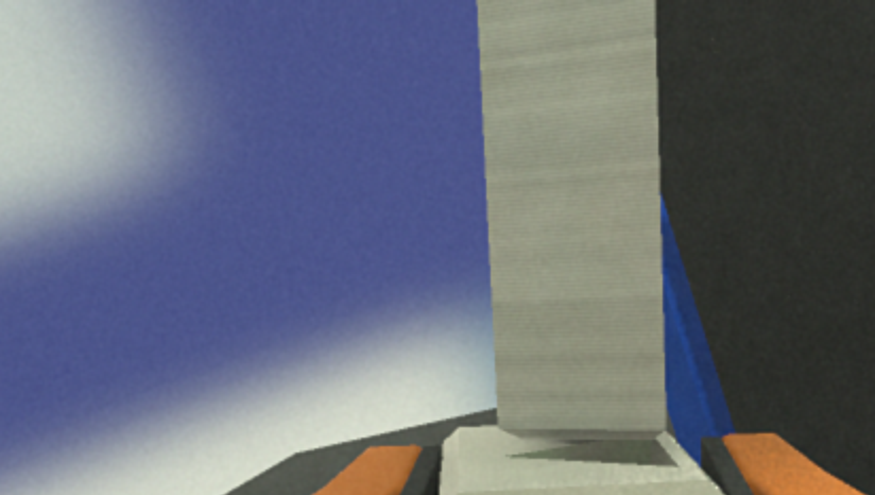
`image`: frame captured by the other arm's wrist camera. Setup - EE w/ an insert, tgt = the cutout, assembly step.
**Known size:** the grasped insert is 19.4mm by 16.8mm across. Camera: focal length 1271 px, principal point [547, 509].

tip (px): [601, 434]
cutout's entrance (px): [610, 451]
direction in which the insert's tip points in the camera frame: [0.04, 0.99, 0.17]
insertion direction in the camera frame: [0.04, 0.97, 0.23]
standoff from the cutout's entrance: 1.0 mm
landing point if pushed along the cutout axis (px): [601, 443]
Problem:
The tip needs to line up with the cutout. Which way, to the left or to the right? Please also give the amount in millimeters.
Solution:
right, 0.9 mm
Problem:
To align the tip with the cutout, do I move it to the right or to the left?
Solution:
right
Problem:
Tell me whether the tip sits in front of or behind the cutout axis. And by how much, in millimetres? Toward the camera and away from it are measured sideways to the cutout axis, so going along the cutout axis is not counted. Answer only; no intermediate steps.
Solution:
behind, 4.5 mm
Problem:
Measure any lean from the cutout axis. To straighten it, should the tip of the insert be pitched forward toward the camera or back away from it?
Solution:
The tip should be pitched back away from the camera.
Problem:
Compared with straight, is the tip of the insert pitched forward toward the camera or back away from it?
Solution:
The tip is pitched forward toward the camera.
